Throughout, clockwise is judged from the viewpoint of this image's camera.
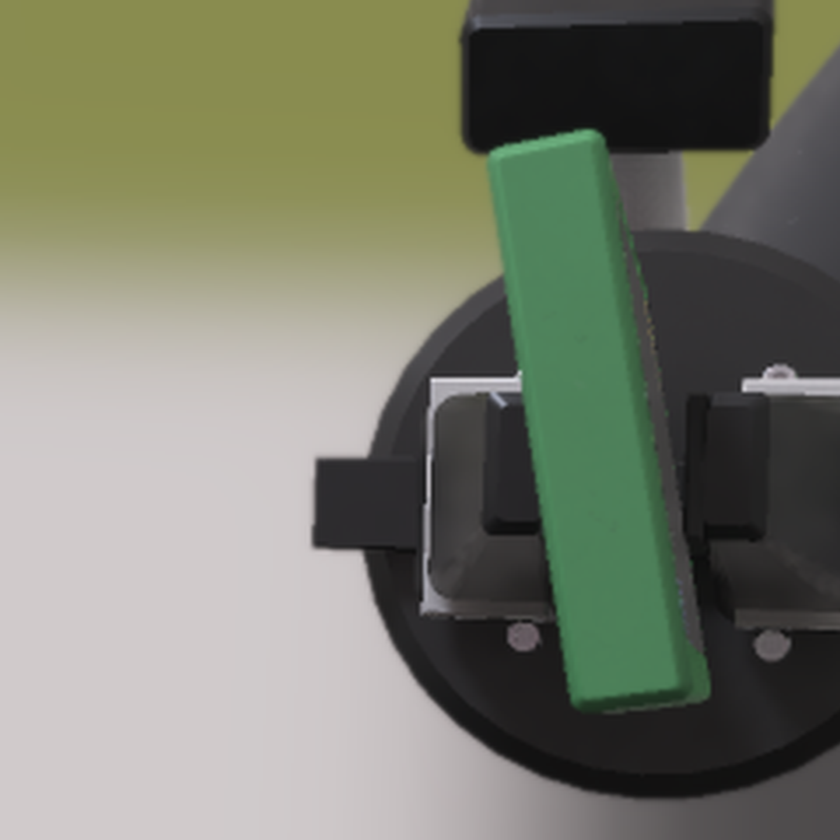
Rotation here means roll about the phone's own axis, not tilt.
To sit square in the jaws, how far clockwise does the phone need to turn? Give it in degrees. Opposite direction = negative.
10
